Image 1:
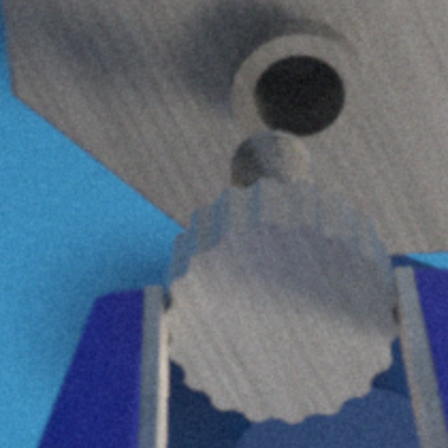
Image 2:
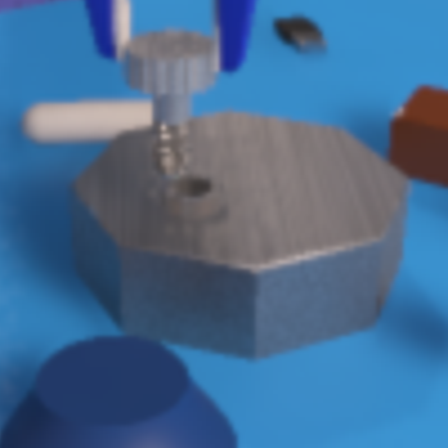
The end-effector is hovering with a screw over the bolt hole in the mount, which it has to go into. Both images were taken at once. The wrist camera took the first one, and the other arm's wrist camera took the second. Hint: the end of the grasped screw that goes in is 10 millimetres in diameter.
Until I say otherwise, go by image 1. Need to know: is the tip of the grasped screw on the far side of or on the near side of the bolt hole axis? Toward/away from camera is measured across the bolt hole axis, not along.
Far side

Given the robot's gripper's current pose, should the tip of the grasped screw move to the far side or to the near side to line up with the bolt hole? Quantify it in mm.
5.2 mm to the near side

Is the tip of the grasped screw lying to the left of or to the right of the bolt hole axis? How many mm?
4.4 mm left

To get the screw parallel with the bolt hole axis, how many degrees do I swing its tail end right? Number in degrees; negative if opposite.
1

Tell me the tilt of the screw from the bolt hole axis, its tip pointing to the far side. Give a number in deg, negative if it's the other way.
1
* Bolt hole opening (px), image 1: (299, 96)
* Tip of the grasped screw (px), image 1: (270, 164)
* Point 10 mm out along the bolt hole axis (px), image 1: (304, 133)
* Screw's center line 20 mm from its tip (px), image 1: (276, 247)
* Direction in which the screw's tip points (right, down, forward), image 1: [0.04, -0.39, 0.92]
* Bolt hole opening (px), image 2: (192, 186)
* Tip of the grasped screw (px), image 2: (171, 169)
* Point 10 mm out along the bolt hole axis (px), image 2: (192, 153)
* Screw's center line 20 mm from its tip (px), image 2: (170, 100)
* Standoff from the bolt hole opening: 7.1 mm
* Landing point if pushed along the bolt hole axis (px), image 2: (171, 193)
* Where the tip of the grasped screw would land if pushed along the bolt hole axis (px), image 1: (268, 137)
